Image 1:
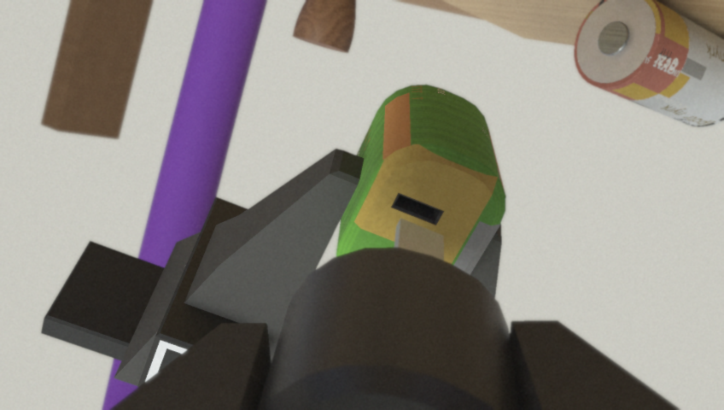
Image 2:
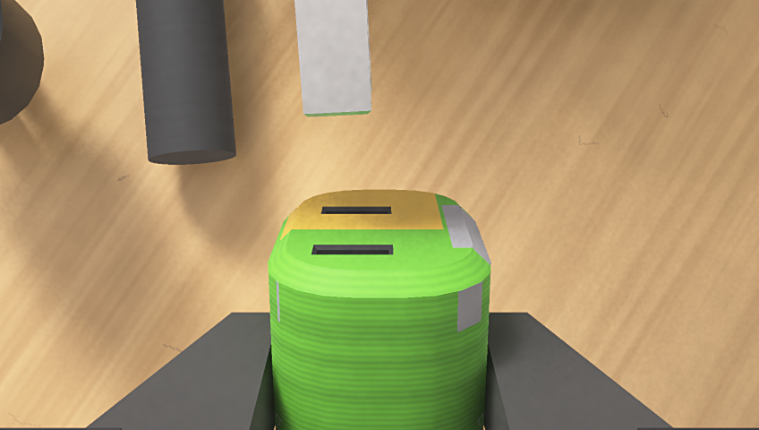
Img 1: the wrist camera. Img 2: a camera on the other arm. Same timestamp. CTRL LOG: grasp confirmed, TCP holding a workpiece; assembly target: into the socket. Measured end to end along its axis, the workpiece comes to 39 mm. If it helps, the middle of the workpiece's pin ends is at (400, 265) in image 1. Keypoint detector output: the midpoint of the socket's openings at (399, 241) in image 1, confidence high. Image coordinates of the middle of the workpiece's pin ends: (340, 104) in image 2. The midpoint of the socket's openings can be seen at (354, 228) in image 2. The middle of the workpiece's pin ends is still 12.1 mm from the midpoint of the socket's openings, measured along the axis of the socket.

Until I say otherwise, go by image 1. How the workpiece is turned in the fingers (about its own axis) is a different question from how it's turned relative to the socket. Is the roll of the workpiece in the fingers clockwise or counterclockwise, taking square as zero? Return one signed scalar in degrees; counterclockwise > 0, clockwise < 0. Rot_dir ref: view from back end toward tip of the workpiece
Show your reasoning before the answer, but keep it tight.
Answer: Across its tip, its midline runs from (379, 257) to (421, 274)
Square in the fingers, that would run from (377, 265) to (423, 266)
So it's rolled about 24° clockwise
So: -24

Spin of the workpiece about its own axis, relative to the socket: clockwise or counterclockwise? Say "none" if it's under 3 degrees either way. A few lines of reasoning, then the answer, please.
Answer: Across its tip, its midline runs from (379, 257) to (421, 274)
Matched to the socket, that would run from (379, 257) to (421, 274)
So it's rolled about 0°
So: none

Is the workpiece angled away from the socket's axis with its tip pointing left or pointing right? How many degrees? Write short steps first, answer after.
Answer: Tip at (400, 265)
20 mm back along its center line: (393, 359)
If it were straight, that would be at (400, 362)
The difference has a component of 7.5 px left
At about 8.69 px/mm, that's 7.5 / 8.69 = 0.9 mm
Its back end leans asin(0.9 / 20) = 3° that way, so its tip points right
So: right, 3 degrees

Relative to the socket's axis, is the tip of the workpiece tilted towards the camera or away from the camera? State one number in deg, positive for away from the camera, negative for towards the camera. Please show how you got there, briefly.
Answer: If it were straight, the workpiece would be seen about 34° from end-on
It's seen about 32° from end-on
Its back end leans 34 - 32 = 2° towards the camera, so its tip points away from the camera
So: 2

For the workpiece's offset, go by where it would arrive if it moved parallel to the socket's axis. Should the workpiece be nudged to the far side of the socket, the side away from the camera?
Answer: Yes

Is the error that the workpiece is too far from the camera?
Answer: No

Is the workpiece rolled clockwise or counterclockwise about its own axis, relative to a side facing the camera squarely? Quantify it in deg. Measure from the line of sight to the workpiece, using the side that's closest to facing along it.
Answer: clockwise, 20 degrees

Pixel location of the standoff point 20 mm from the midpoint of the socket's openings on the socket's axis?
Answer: (399, 322)

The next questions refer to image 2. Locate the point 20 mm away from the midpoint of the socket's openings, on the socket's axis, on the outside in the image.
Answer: (352, 26)

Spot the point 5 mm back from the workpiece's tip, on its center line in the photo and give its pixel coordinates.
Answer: (337, 53)

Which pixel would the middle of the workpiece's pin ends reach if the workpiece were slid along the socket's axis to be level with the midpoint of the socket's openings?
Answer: (342, 218)

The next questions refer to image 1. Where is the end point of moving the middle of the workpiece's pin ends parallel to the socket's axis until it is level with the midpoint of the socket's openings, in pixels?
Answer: (400, 221)

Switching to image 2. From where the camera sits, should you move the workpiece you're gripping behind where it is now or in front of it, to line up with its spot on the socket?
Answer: In front

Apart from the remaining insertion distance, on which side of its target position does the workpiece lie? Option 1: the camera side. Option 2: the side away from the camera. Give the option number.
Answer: 2
